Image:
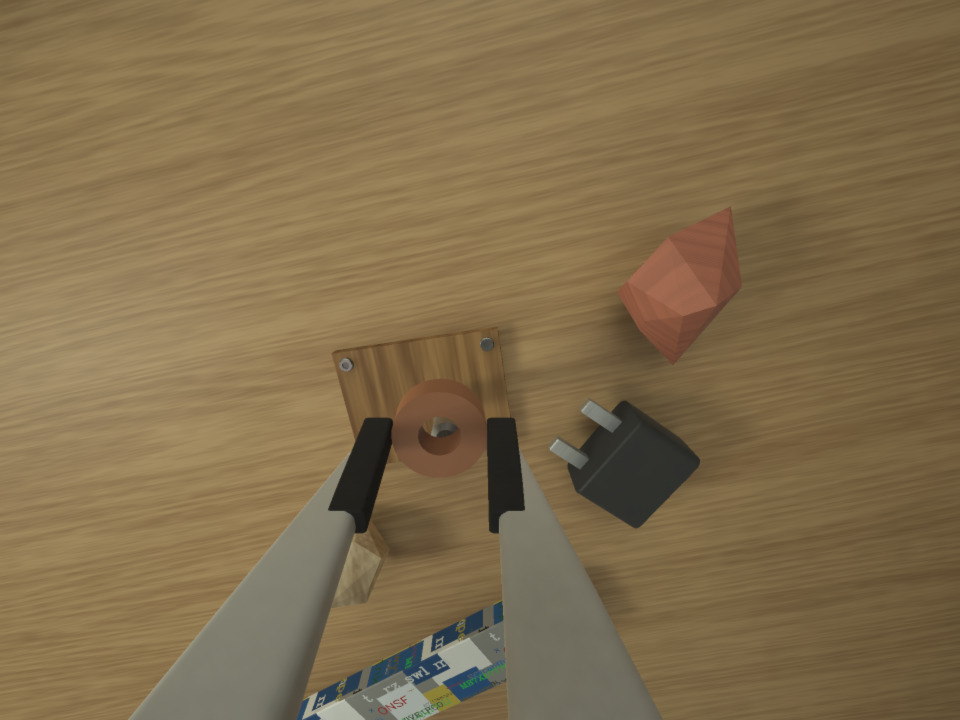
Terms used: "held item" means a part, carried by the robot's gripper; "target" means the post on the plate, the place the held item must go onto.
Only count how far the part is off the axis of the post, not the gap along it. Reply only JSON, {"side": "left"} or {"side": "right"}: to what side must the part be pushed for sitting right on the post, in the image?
{"side": "right"}
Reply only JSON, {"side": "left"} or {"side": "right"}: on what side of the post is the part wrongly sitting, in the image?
{"side": "left"}
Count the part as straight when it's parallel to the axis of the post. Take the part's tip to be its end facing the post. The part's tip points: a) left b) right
a
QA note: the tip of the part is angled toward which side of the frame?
Left
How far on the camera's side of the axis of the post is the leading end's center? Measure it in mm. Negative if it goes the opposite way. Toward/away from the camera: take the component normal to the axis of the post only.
9
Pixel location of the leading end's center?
(440, 419)
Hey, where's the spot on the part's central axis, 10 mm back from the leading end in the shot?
(439, 433)
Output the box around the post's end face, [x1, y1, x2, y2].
[435, 429, 455, 447]
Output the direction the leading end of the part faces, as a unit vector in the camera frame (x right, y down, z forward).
[-0.06, -0.31, 0.95]
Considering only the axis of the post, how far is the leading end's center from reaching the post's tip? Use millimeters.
4 mm
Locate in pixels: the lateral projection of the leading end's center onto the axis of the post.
(444, 444)
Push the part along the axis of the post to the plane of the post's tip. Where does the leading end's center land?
(441, 414)
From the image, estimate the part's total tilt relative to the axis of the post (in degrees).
3.5 degrees
